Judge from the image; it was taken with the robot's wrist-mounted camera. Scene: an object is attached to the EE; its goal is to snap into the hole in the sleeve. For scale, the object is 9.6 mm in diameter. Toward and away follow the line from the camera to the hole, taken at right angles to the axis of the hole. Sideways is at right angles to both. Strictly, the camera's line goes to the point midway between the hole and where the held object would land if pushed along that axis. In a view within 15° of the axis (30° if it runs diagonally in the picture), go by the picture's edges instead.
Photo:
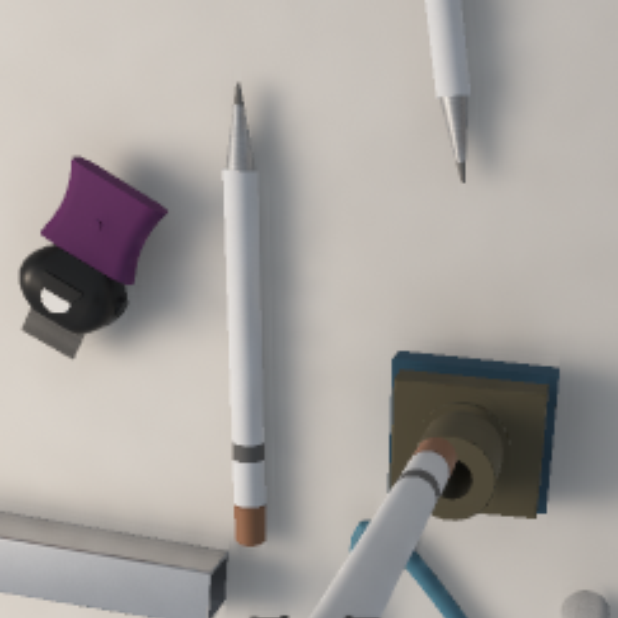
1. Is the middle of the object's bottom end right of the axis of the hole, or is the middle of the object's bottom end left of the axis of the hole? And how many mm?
5.5 mm left
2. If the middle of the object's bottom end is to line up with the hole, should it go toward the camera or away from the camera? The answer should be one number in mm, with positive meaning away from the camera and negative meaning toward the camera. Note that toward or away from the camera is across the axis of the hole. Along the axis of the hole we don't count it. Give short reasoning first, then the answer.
Leading end at [437, 455], hole at [451, 479]
Gap along the axis ≈ 27.6 mm
Pushed straight in, it lands at [450, 426]
Its miss has a component of 48.4 px toward the camera
Scale that way ≈ 3.59 px/mm
Offset = 48.4 / 3.59 = 13.5 mm
So: +13.5
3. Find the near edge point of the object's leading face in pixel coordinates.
[442, 441]
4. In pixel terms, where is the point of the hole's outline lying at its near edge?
[459, 460]
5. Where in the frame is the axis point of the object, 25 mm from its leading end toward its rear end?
[420, 485]
